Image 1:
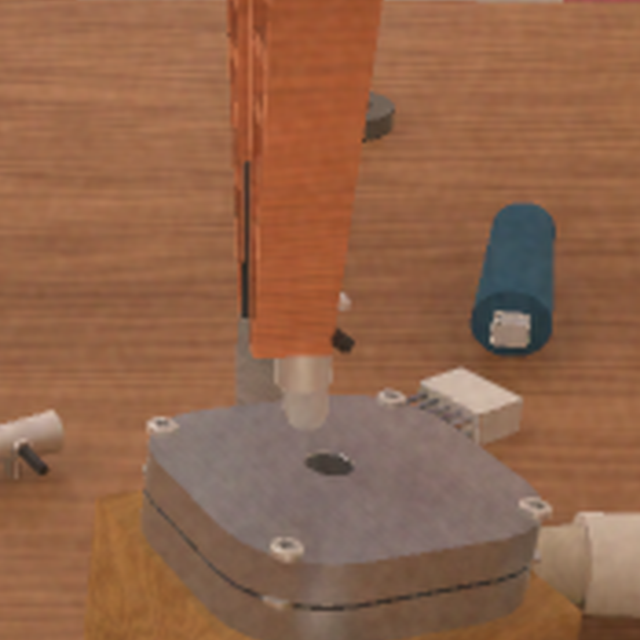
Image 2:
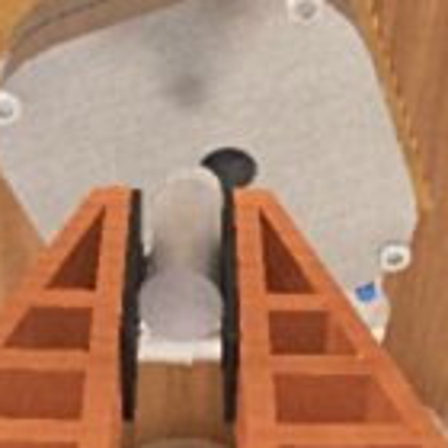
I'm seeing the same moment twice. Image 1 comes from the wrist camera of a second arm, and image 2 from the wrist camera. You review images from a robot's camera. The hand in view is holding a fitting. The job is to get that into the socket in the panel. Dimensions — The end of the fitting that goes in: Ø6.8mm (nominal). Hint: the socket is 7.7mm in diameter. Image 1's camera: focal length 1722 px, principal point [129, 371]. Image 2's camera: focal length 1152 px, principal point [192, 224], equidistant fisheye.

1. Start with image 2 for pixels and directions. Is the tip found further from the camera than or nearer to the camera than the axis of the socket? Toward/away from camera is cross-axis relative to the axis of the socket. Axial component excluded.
nearer
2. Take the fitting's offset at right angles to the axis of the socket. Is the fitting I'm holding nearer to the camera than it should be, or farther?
It's nearer than it should be.
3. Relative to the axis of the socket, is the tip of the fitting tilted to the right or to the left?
right
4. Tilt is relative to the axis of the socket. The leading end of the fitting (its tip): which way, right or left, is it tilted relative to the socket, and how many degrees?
Right, 3°
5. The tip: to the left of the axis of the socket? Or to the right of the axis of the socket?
left
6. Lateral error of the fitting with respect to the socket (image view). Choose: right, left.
Left
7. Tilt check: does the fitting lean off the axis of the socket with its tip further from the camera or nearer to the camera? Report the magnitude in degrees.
further, 13°
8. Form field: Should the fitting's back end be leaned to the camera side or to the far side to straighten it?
The back end should be leaned 13° to the far side.
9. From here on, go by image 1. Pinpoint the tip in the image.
[307, 421]
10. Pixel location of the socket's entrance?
[329, 463]
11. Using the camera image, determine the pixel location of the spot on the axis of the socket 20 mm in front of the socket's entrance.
[347, 347]
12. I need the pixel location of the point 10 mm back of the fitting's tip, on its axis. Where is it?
[302, 364]
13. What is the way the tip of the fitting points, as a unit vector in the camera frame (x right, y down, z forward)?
[0.13, 0.87, 0.48]
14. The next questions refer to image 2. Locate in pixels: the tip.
[193, 183]
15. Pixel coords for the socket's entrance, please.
[227, 171]
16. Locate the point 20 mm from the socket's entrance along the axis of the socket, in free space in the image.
[235, 274]
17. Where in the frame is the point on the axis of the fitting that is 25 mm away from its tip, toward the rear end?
[181, 288]
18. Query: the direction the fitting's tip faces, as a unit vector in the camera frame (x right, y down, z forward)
[0.05, -0.47, 0.88]
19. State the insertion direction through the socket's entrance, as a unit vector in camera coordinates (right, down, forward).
[-0.02, -0.66, 0.75]
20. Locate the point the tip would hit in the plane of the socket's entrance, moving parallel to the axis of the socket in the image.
[192, 138]
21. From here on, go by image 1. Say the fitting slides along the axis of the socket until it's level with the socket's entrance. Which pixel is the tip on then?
[299, 476]
